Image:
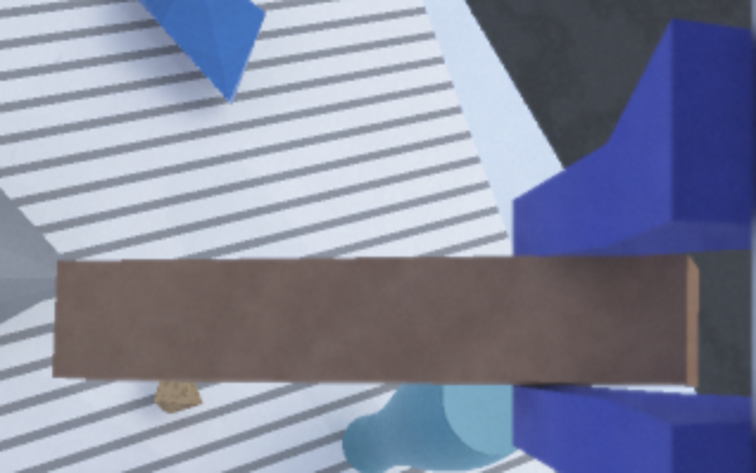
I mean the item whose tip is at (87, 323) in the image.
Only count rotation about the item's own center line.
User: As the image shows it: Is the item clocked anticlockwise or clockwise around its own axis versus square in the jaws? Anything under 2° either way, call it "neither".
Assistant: Clockwise

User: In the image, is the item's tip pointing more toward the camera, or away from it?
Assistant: Away

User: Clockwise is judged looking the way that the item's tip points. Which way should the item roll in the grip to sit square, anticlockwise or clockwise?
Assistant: Anticlockwise

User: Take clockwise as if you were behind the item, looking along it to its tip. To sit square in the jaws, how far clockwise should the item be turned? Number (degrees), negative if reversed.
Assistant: -4
